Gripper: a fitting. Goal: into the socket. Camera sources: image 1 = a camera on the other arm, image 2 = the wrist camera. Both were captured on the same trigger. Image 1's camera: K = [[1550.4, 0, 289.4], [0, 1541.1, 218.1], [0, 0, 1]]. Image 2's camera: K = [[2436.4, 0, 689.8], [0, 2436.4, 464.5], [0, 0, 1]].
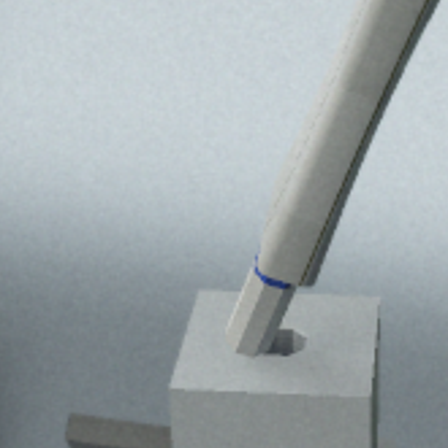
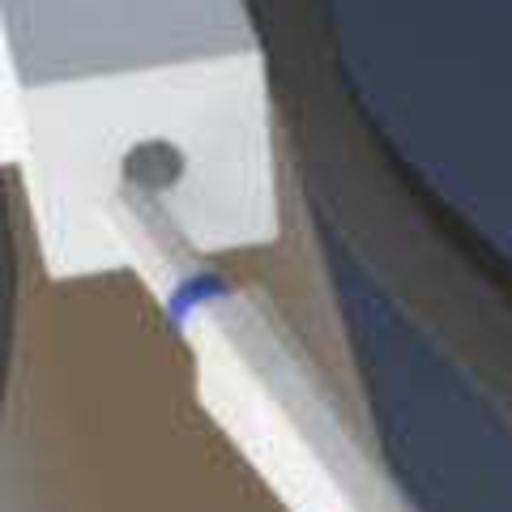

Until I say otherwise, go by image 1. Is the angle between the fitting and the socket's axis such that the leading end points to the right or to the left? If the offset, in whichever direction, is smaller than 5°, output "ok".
left

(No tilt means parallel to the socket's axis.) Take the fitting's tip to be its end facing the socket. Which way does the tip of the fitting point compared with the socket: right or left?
Left

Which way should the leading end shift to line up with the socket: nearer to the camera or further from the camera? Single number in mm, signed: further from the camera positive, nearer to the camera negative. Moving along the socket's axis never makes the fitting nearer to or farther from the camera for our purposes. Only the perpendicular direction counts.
1.1

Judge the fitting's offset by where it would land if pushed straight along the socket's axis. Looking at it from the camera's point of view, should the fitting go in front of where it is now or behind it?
behind

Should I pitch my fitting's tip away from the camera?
No.
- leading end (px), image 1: [247, 339]
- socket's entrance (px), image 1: [279, 340]
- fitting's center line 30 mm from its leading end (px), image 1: [378, 36]
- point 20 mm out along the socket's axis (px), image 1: [275, 94]
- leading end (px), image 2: [122, 200]
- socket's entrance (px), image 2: [154, 167]
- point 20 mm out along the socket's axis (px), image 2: [221, 375]
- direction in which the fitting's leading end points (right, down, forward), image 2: [-0.60, -0.73, 0.32]
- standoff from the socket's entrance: 0.9 mm
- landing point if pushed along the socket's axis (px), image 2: [120, 192]
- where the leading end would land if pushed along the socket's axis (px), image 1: [247, 349]

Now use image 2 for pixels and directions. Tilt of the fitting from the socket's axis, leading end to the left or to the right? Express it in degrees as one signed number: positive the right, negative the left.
-16.6

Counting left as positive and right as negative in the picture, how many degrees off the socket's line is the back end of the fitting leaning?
-16.6°
